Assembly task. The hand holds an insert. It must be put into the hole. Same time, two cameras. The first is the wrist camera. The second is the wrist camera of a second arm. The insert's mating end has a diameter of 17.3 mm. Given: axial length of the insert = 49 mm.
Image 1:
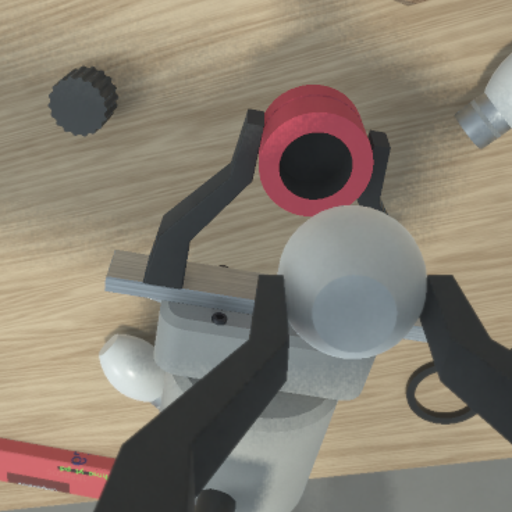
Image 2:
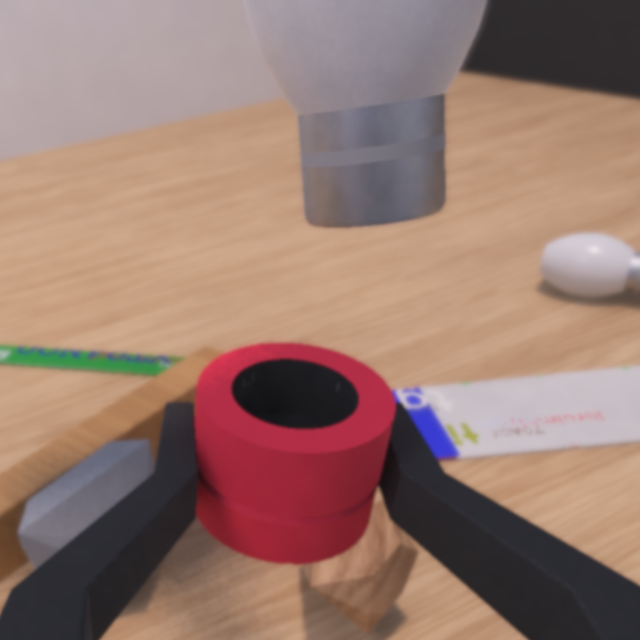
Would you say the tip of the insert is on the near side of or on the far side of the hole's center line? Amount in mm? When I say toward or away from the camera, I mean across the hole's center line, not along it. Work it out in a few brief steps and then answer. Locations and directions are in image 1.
Image 1: tip at (346, 240), hole at (315, 167)
Image 2: tip at (373, 215), hole at (294, 391)
Let g be the gap along the axis, d the offset away from image 1's camera, and s the offset to the right in image 1
s ≈ 4.0 mm
In image 1 it looks 18.2 mm out along the axis: 0.42 g + 0.91 d - 0.02 s = 18.2
In image 2 it looks 23.5 mm out along the axis: 0.84 g - 0.44 d + 0.33 s = 23.5
Solving: g = 29.7 mm, d = 6.4 mm
Final answer: Far side, 6.4 mm
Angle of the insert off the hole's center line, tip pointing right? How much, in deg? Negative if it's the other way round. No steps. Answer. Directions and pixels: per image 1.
2
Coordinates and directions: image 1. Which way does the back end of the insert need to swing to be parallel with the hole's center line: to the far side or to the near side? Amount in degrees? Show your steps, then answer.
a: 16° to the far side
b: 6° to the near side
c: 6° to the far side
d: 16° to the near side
Tip at (346, 240)
30 mm back along its center line: (350, 280)
If it were straight, that would be at (362, 317)
The difference has a component of 34.8 px to the near side
At about 4.09 px/mm, that's 34.8 / 4.09 = 8.5 mm
Its back end leans asin(8.5 / 30) = 16° that way, so its tip points to the far side
Final answer: a
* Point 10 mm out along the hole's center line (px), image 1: (318, 183)
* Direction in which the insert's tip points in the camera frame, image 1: [0.14, -0.31, 0.94]
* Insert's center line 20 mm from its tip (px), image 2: (367, 43)
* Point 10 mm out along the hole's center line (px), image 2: (302, 335)
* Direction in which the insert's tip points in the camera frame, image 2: [0.14, 0.92, 0.36]
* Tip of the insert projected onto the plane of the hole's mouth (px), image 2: (339, 406)
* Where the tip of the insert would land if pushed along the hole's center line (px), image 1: (334, 184)
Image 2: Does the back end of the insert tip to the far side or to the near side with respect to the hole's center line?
Far side
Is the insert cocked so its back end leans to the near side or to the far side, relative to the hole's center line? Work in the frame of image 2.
Far side
